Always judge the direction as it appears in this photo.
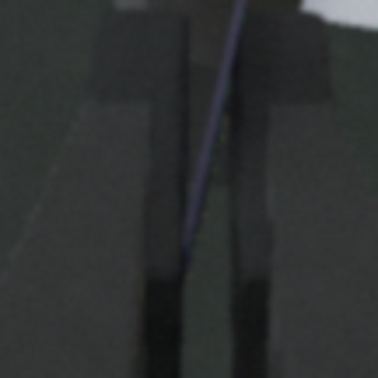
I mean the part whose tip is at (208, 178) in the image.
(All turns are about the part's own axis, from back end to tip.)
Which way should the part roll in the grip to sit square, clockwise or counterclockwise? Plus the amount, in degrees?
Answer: counterclockwise, 12.7 degrees
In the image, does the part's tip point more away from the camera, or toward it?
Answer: away
